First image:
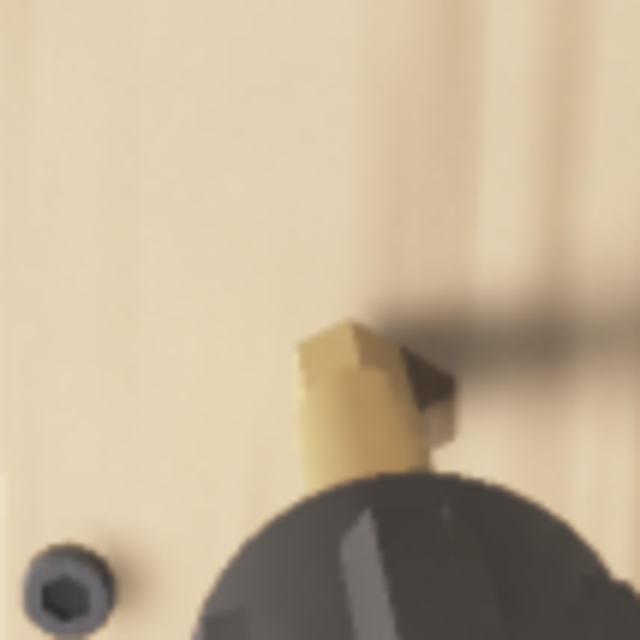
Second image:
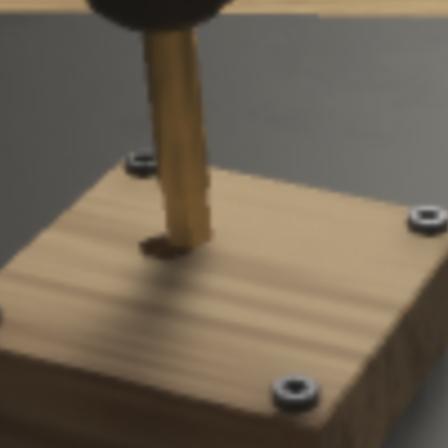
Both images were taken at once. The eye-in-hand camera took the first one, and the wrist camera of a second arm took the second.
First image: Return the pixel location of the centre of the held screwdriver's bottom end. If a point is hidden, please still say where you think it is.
[345, 370]
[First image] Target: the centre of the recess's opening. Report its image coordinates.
[399, 407]
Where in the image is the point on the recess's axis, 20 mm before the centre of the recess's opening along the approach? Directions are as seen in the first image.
[383, 524]
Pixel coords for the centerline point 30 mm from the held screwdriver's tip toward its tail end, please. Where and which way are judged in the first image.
[386, 556]
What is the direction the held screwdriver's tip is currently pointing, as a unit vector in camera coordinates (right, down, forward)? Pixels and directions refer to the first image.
[0.04, -0.24, 0.97]
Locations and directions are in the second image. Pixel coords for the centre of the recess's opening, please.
[164, 247]
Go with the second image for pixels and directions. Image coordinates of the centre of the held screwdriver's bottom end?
[190, 237]
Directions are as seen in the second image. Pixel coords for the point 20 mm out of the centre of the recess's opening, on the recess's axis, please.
[161, 132]
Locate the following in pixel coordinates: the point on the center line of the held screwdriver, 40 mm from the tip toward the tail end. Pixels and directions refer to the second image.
[166, 17]
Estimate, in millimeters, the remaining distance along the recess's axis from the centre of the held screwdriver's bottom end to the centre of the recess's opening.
1 mm
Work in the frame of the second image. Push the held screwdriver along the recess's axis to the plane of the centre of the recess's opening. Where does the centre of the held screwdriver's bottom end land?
[190, 240]
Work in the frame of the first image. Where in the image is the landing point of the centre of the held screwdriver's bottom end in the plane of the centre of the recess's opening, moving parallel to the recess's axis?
[346, 367]
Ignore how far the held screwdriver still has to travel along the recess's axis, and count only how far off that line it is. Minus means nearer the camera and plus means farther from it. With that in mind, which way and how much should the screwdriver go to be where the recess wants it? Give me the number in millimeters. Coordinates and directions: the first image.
+2 mm
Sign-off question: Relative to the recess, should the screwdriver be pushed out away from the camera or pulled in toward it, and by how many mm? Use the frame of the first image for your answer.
Out away from the camera, 2 mm
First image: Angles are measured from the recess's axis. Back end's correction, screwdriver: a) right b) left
b
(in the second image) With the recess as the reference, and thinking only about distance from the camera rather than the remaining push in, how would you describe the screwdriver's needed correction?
Closer to the camera
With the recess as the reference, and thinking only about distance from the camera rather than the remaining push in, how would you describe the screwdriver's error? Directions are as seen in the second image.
Further from the camera than the target
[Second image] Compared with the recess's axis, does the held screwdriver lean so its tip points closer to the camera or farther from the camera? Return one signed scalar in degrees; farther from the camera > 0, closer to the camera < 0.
7
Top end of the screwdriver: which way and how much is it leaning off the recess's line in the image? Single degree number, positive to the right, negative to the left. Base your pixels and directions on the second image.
-4°
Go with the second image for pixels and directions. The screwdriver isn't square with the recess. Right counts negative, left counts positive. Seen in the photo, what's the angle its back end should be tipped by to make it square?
-4°
